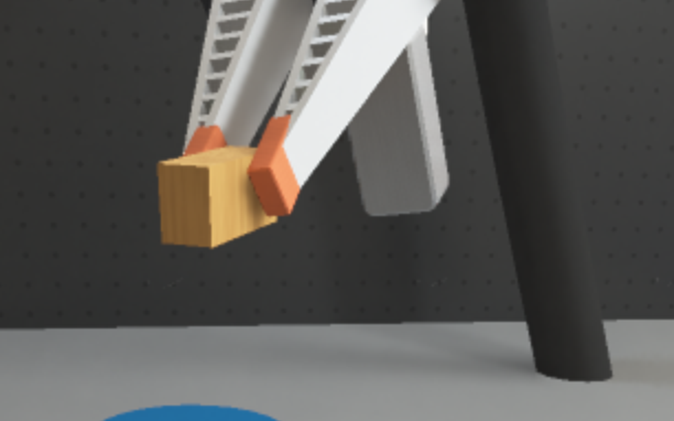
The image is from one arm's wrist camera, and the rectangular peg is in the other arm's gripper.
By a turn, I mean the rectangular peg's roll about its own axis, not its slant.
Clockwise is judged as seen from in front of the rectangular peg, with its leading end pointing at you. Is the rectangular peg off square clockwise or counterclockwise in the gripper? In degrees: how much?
Clockwise, 9.0°

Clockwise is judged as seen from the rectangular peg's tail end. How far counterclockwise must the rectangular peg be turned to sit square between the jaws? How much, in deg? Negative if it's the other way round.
-9.0
